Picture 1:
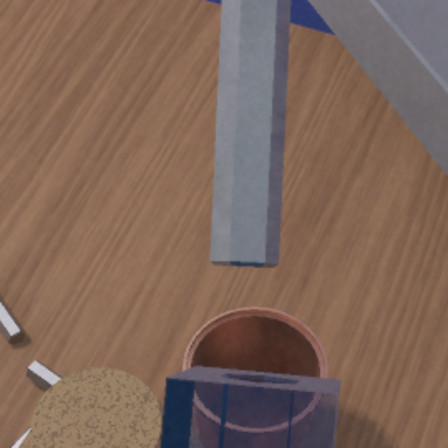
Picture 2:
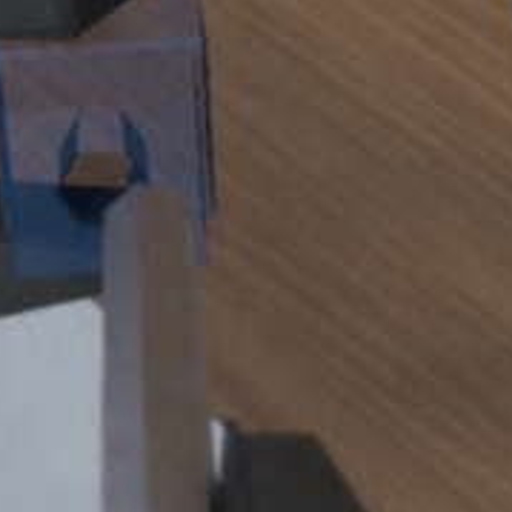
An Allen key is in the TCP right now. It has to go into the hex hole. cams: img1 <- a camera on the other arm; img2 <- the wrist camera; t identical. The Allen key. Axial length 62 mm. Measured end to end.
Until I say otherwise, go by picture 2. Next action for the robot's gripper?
Swing the Allen key's rear end 2.2° away from the camera, pivoting on its tip. Roll it 18.3° counterclockwise, as seen from its rear end. Shift the Allen key 3.9 mm left and 3.4 mm away from the camera. Then push it straight in.
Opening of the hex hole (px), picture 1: [260, 378]
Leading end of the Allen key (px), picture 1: [244, 266]
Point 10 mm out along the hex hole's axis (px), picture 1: [267, 288]
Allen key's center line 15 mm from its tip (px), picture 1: [250, 136]
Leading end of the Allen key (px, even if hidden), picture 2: [148, 220]
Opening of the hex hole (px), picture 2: [103, 190]
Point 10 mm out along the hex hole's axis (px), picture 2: [105, 243]
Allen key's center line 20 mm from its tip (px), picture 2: [153, 338]
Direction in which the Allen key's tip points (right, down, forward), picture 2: [0.05, -0.39, 0.92]
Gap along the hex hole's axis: 12.4 mm
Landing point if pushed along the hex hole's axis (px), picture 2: [143, 156]
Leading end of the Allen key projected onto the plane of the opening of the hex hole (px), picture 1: [235, 373]
